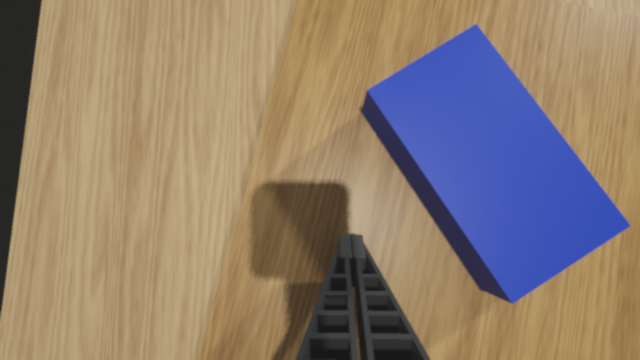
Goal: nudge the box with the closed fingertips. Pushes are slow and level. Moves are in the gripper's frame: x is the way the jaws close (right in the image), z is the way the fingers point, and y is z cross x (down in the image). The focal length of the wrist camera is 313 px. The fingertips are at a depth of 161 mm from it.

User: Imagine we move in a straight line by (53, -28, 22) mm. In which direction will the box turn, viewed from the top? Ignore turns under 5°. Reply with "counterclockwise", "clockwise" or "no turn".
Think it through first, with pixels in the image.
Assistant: The push goes from (349, 249) to (451, 179).
In the image, it goes mostly right.
The center of mass is at (478, 161).
The push's line passes through the center of mass.
Pushing right, through the center of mass, slides it with almost no turn.
Answer: no turn

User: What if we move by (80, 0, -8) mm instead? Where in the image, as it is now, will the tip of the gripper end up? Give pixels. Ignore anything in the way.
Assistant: (516, 260)
